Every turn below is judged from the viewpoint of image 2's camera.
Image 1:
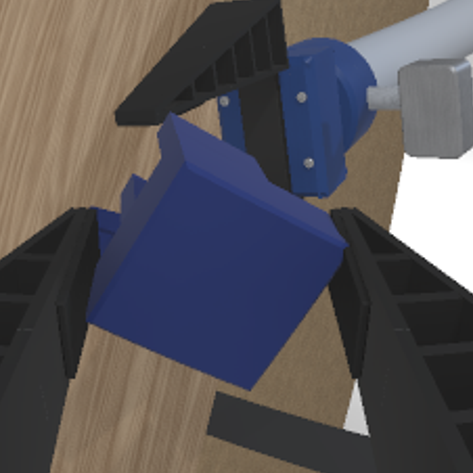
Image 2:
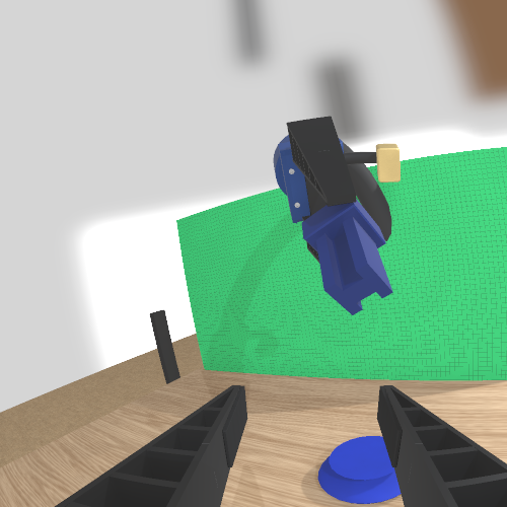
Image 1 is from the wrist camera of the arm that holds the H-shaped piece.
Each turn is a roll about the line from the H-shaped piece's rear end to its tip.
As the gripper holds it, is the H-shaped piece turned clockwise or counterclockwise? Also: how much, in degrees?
counterclockwise, 31 degrees
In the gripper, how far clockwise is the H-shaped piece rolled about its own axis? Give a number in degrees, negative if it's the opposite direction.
-31
